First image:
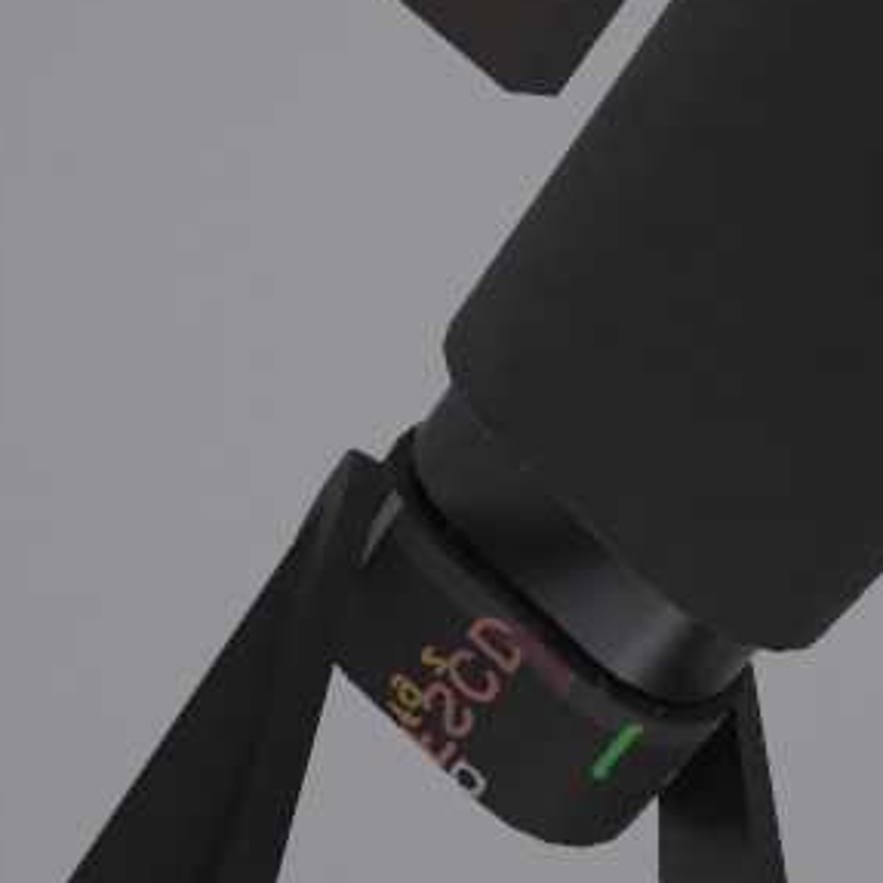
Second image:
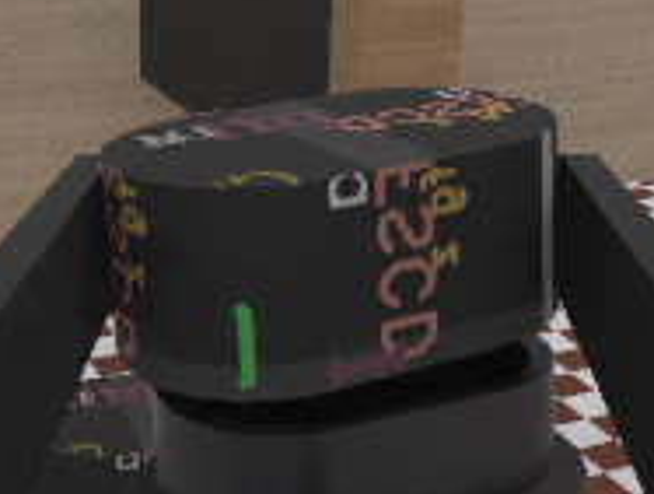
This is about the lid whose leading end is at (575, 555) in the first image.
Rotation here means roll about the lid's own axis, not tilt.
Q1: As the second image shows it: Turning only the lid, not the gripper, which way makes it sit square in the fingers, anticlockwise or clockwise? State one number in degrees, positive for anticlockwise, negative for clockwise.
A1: -29

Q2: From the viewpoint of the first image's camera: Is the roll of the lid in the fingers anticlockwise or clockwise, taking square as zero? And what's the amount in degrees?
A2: clockwise, 29 degrees

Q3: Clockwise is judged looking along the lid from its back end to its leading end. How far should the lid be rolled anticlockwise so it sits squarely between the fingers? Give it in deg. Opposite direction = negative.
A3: -29

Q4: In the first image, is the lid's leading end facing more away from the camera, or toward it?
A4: toward

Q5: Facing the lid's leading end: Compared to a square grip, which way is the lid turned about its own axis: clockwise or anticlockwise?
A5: clockwise
